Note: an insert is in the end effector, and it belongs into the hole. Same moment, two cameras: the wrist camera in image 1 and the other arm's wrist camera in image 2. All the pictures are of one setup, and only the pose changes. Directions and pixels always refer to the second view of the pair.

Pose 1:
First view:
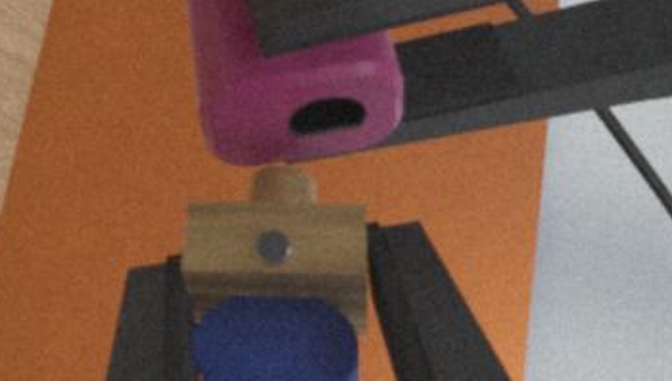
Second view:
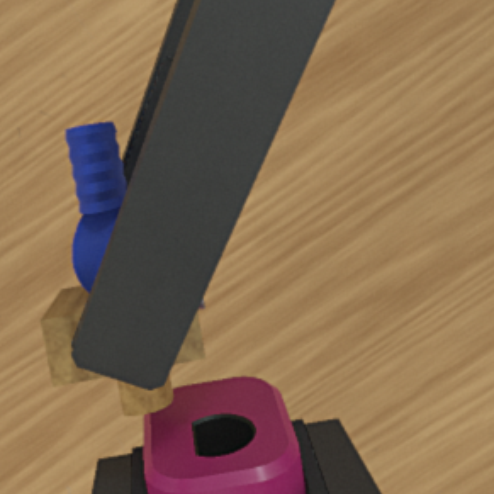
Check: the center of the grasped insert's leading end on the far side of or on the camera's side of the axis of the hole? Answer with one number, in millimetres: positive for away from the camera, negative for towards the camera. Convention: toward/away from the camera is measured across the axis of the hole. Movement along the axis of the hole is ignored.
+8.0
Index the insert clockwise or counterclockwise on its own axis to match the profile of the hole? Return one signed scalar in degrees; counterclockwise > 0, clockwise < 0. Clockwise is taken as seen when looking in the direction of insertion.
0
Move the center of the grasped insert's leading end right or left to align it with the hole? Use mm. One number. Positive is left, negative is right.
-10.1
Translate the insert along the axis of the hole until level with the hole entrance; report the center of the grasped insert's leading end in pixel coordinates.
(145, 419)
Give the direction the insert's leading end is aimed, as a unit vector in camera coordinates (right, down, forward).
[0.18, 0.98, 0.03]

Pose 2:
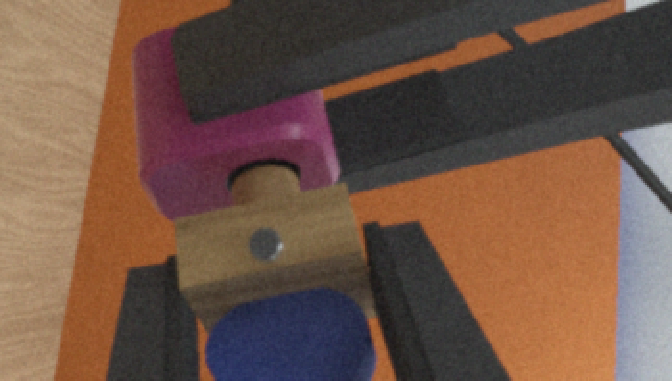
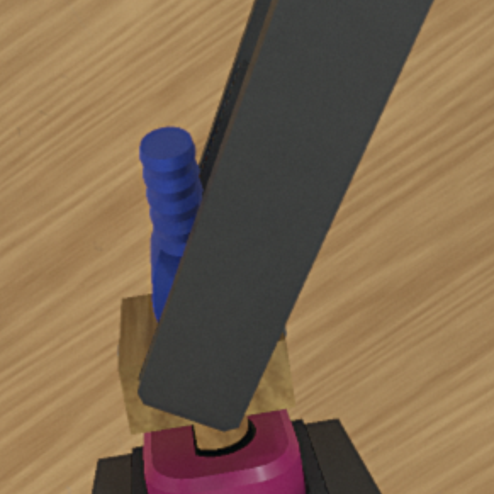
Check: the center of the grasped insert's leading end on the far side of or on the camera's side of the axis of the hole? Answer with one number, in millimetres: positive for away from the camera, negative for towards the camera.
0.0
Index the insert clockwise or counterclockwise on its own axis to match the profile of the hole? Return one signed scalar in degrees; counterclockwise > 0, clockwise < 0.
0
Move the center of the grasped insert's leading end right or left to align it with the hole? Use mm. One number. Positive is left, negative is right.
-0.2
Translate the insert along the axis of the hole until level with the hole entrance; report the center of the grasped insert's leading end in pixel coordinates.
(215, 434)
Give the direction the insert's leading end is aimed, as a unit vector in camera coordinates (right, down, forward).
[0.16, 0.96, 0.22]

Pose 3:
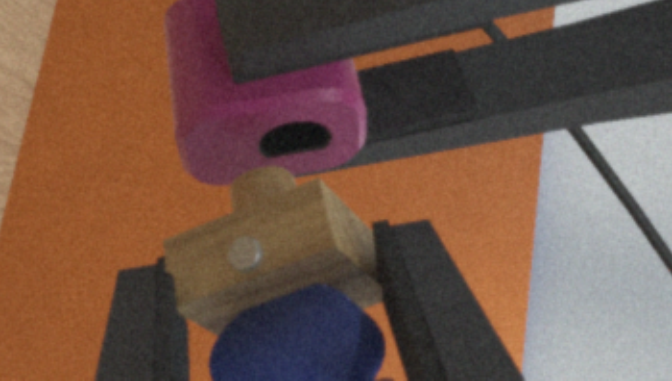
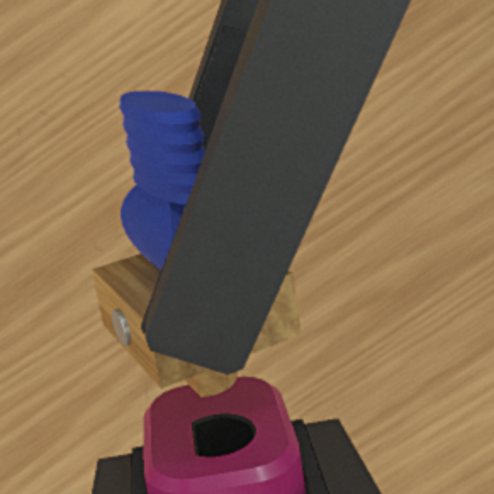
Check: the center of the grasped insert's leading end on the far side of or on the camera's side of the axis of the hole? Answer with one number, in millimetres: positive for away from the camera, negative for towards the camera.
+6.0
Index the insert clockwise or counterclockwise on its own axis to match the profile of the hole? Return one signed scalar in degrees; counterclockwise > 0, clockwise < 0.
-21
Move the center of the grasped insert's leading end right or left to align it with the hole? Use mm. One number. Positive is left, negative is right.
-0.3
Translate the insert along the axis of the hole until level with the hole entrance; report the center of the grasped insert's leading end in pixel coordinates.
(211, 413)
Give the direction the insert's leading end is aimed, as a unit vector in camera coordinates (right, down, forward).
[0.17, 0.95, 0.27]

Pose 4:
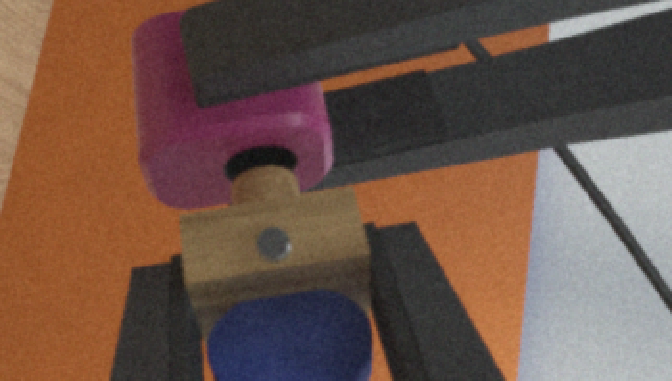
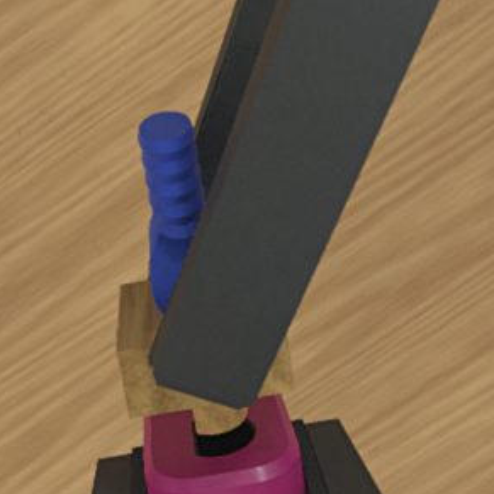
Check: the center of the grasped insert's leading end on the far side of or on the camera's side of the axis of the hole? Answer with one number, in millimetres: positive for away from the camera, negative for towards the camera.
0.0
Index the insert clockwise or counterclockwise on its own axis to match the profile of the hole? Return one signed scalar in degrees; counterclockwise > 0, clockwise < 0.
0
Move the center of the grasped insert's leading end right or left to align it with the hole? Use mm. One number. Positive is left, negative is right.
0.0
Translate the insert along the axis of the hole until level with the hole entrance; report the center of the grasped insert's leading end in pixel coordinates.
(217, 434)
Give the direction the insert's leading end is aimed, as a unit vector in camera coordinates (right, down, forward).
[0.17, 0.96, 0.22]
